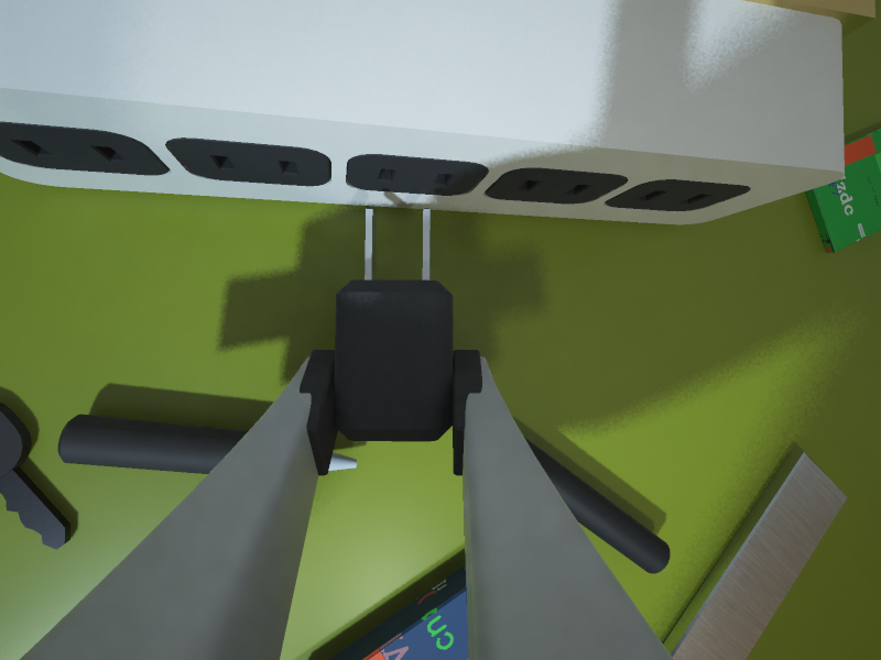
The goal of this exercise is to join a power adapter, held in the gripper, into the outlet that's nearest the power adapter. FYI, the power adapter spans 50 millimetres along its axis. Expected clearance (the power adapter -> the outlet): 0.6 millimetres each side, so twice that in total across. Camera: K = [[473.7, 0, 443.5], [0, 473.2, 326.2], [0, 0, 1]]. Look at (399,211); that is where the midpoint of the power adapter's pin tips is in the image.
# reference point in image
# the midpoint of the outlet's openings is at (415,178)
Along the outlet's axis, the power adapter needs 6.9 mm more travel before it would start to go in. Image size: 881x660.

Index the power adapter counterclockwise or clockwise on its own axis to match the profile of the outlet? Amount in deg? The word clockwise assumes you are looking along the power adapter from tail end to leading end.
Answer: 13 deg clockwise
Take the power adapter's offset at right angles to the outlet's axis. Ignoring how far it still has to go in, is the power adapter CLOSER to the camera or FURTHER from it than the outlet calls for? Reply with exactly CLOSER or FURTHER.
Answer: FURTHER
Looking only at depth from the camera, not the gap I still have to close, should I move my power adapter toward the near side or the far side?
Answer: Toward the near side.
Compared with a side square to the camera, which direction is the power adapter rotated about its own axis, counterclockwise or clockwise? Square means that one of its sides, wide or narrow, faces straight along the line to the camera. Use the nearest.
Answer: counterclockwise
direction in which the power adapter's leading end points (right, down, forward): [0.01, -1.00, 0.05]
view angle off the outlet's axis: 71 deg
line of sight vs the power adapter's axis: 74 deg
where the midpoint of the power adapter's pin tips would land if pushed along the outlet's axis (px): (399,181)
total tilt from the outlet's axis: 1 deg
